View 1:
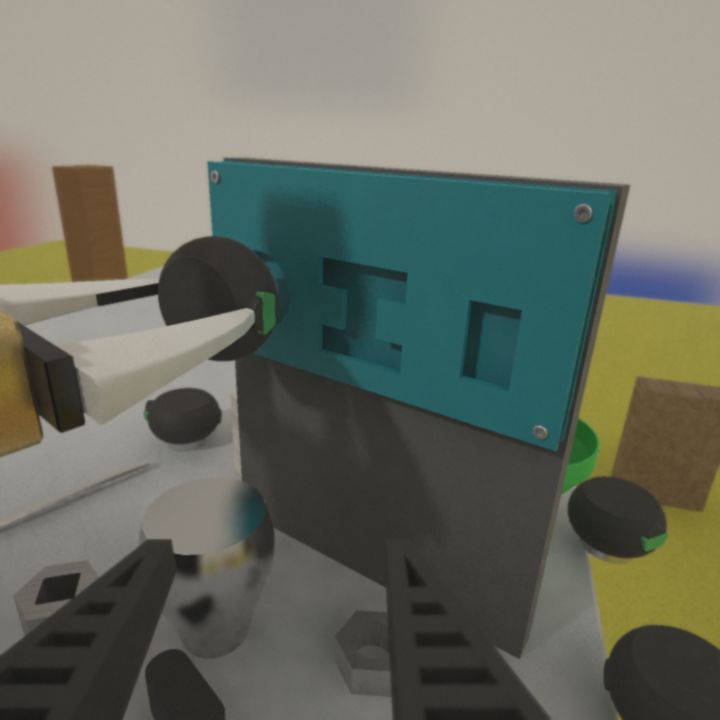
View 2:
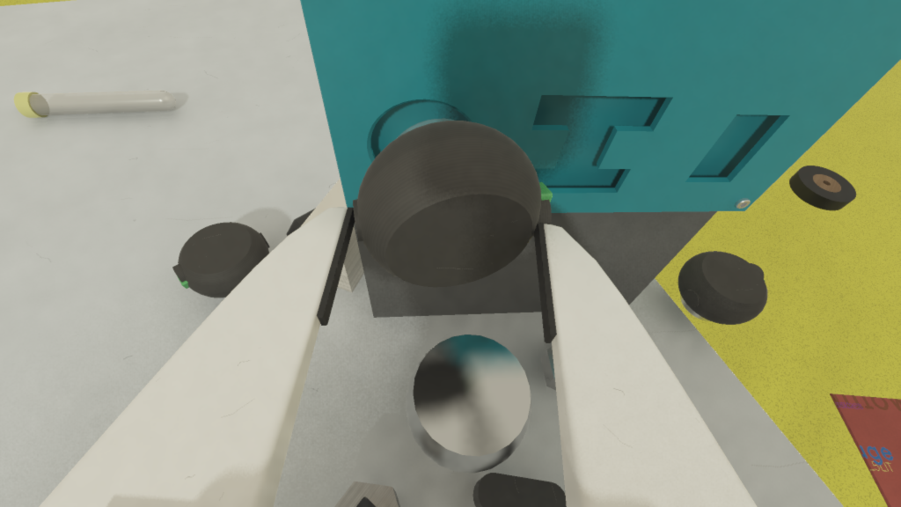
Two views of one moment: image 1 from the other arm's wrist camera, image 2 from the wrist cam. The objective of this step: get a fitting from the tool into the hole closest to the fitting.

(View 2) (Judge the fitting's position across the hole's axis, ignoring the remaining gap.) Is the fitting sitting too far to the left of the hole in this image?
No

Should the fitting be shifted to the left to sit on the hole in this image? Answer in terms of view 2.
Yes

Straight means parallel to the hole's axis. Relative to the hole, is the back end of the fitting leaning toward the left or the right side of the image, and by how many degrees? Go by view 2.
Toward the right side, 9 degrees

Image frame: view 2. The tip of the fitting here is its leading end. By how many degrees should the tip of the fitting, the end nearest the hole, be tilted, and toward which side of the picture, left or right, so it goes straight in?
9° to the right

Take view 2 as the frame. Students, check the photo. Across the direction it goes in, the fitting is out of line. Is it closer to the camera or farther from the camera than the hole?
Closer

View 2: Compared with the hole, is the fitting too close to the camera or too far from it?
Too close

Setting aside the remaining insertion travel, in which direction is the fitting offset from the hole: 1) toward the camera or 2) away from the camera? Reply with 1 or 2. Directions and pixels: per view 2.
1
